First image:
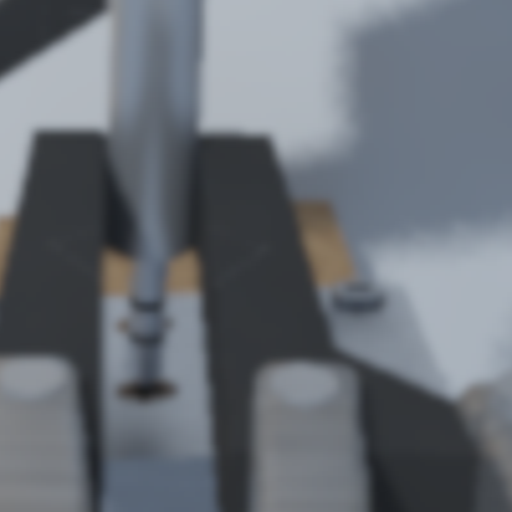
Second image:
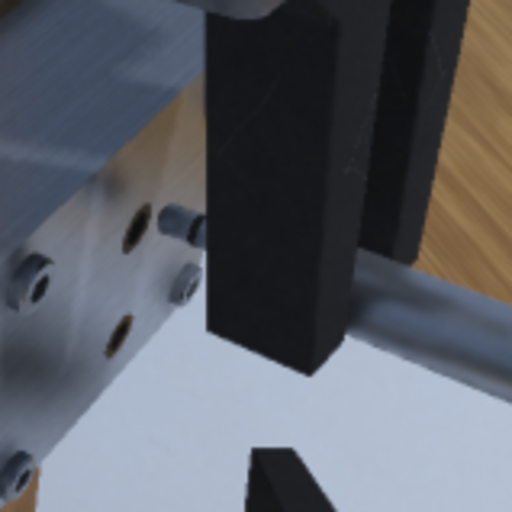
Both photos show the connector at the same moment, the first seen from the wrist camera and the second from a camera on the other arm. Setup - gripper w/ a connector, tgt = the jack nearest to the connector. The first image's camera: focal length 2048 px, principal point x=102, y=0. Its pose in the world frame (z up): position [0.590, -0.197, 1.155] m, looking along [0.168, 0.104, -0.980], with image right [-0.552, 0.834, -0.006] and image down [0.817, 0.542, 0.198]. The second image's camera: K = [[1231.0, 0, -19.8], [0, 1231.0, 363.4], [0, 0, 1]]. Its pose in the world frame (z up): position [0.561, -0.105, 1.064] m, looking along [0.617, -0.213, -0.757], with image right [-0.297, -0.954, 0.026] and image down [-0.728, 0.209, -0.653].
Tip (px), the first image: x=145, y=376
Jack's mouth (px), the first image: x=146, y=390
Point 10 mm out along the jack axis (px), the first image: x=142, y=290
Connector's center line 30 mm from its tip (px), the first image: x=155, y=77
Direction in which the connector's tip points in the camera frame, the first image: [-0.02, 0.93, 0.35]
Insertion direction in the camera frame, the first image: [0.05, 0.98, 0.20]
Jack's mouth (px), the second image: x=136, y=228
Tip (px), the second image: x=163, y=216
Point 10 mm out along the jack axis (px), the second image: x=216, y=268
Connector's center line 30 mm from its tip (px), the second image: x=428, y=321
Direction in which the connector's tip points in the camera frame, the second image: [-0.75, -0.39, 0.53]
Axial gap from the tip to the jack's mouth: 2.8 mm
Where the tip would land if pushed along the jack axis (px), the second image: x=141, y=205
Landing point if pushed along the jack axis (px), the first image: x=146, y=404
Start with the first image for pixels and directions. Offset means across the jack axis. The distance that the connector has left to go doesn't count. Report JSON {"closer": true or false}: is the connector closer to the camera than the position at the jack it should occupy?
{"closer": true}
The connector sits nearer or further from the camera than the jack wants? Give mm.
Nearer, 3.3 mm.
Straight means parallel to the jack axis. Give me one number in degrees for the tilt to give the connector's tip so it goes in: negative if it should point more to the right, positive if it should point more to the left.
-4.1°
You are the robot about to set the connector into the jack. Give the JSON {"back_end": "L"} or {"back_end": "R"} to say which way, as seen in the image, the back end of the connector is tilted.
{"back_end": "R"}
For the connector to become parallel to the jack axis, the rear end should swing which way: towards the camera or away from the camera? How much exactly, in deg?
Away, 9.4 degrees
